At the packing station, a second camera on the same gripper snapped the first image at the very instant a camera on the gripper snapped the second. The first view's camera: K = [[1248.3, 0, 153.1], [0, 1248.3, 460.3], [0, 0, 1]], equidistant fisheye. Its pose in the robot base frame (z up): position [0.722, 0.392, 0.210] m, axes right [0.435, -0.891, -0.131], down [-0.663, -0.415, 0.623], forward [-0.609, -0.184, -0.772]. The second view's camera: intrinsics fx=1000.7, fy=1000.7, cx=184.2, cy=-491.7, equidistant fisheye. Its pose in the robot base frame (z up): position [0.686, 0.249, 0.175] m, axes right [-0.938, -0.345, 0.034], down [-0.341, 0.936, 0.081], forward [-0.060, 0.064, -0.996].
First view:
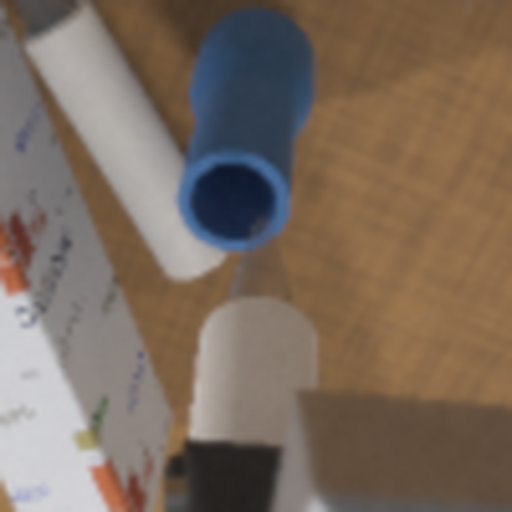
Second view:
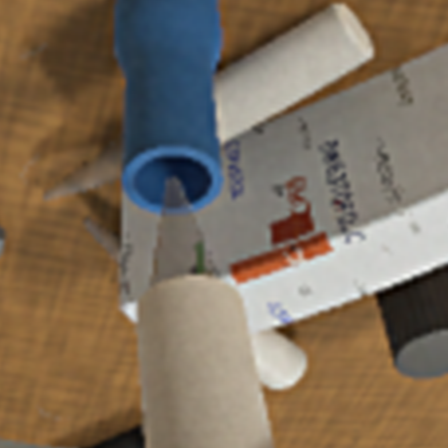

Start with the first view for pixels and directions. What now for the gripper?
Swing the grasped dispenser's back end 3° left and 3° to the near side, pivoting on its leading end. Move the grasped dispenser 4.8 mm left. Then guide it straight in.
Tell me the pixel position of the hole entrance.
[233, 202]
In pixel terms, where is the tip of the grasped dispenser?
[263, 223]
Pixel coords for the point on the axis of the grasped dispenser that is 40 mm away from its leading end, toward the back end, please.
[256, 396]
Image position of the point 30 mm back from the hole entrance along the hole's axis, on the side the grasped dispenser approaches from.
[215, 307]
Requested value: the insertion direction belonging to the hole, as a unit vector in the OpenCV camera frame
[0.13, -0.62, 0.77]
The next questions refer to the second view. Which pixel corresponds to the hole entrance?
[172, 181]
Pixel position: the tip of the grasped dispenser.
[172, 182]
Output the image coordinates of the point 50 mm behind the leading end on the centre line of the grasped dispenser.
[205, 418]
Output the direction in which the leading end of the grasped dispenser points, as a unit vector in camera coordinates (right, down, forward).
[-0.09, -0.04, 1.00]
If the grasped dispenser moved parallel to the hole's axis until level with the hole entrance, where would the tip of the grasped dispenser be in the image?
[171, 161]
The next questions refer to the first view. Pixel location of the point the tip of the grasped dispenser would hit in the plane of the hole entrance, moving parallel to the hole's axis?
[265, 207]
